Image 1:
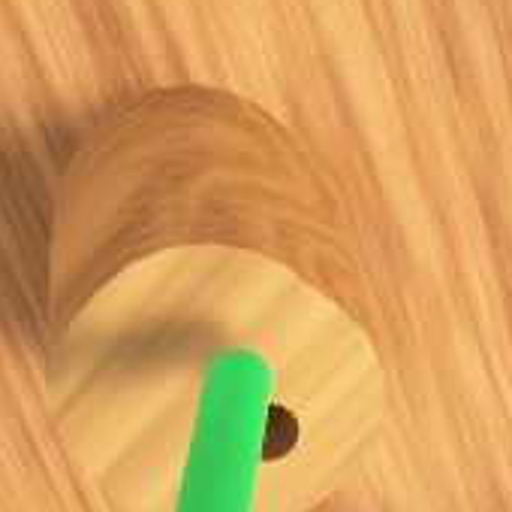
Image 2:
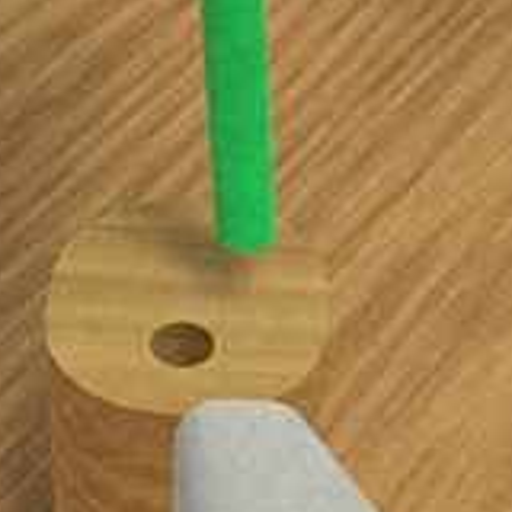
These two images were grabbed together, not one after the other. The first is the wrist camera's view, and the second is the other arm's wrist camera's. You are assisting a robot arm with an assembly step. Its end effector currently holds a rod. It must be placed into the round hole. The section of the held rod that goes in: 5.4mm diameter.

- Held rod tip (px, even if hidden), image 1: (239, 377)
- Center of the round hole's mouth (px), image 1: (265, 432)
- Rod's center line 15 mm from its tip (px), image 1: (220, 472)
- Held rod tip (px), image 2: (245, 237)
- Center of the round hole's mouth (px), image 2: (182, 344)
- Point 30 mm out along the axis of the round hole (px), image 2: (182, 73)
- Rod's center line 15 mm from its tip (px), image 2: (237, 89)
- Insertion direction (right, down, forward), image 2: [0.05, 0.79, 0.61]
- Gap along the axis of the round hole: 6 mm
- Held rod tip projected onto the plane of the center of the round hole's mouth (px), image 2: (244, 287)
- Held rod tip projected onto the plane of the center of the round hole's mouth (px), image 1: (234, 340)

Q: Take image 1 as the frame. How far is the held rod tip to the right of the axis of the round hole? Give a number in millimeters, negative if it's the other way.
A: -1

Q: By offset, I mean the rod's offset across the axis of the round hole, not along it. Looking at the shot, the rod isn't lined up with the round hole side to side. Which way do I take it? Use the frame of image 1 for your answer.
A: Right

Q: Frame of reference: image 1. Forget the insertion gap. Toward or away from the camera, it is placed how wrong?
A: Too much toward the camera

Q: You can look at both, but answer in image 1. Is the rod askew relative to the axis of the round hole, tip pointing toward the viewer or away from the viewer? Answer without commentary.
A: Away

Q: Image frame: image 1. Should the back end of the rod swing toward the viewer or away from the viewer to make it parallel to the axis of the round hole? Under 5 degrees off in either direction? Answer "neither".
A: neither

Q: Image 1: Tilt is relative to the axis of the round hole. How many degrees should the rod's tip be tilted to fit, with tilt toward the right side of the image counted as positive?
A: -8.5°

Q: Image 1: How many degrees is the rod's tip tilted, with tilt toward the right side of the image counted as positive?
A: 8.5°

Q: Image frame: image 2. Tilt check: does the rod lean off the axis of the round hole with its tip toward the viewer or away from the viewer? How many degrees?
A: 8.4 degrees toward

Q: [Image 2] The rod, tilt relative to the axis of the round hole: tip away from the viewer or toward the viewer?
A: Toward
